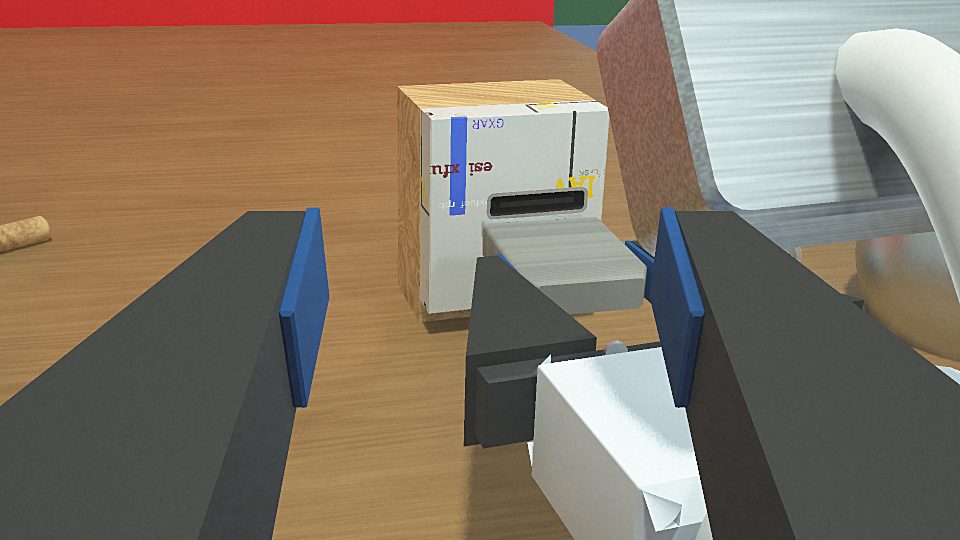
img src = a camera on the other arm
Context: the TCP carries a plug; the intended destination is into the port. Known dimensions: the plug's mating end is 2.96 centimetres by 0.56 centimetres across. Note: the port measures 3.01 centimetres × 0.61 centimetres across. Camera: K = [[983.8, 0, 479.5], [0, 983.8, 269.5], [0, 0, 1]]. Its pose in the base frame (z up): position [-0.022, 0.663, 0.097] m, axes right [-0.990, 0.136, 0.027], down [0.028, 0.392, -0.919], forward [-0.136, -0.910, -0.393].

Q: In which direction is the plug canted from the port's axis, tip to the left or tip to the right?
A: right

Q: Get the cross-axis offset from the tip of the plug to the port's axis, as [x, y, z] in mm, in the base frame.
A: [-8.0, -1.4, 0.4]

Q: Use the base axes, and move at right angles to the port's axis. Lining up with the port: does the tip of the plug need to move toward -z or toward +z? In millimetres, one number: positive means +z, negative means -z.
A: 0

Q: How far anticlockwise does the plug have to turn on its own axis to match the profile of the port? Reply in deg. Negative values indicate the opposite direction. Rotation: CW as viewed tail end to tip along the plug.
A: 0

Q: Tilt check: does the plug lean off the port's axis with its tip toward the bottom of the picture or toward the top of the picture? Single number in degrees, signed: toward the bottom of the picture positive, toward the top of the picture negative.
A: 0

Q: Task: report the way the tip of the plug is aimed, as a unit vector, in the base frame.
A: [0.11, -0.99, 0.00]

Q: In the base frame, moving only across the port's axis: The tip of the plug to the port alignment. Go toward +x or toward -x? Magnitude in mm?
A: -x, 8 mm

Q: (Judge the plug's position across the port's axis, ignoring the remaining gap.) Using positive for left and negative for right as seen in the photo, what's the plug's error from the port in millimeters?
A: +8 mm

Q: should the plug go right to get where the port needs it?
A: yes
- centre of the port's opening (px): (537,203)
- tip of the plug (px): (531,225)
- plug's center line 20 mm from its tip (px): (553,252)
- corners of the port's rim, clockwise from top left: (490,197), (584,189), (583,208), (489,216)
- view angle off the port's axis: 28°
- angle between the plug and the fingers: 5°
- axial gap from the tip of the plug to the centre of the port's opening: 17 mm
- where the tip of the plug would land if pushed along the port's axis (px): (512,206)
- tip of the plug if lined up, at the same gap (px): (558,222)
